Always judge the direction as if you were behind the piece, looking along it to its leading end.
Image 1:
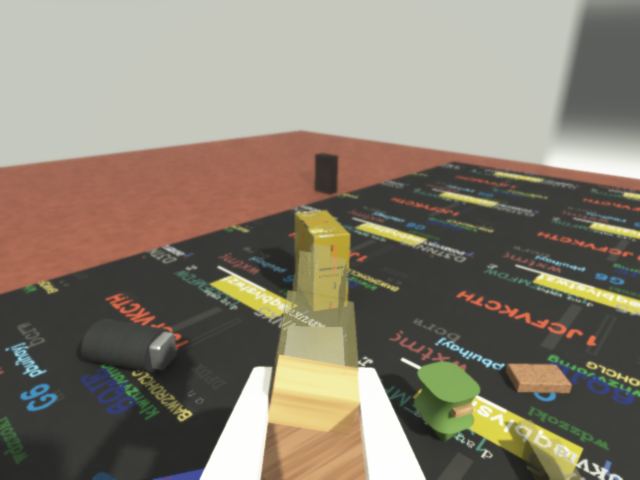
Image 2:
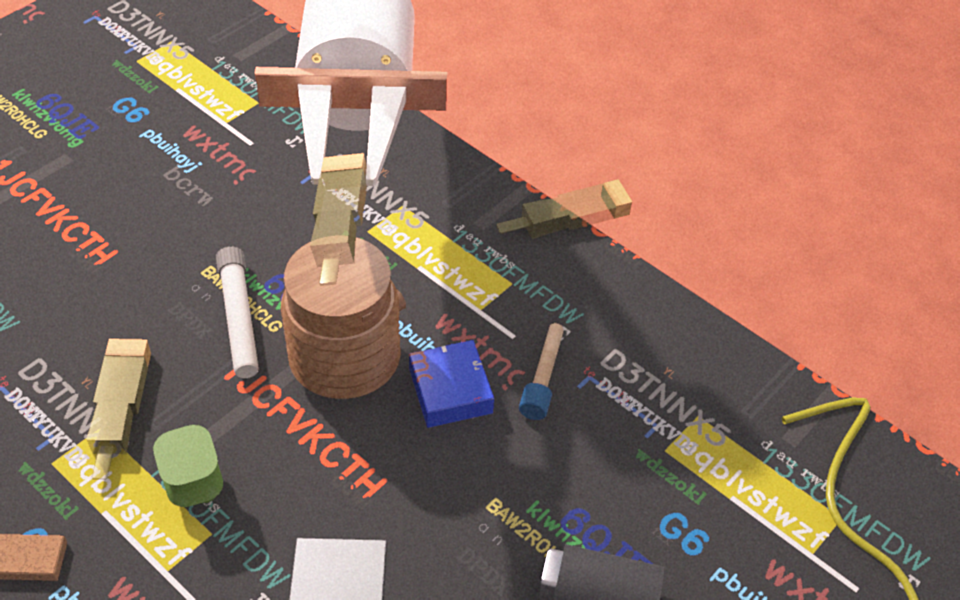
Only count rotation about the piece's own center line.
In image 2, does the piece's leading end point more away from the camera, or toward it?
Toward
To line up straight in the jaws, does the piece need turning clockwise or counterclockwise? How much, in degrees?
Counterclockwise, 10.6 degrees
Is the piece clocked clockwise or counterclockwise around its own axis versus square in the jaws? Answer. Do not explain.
Clockwise
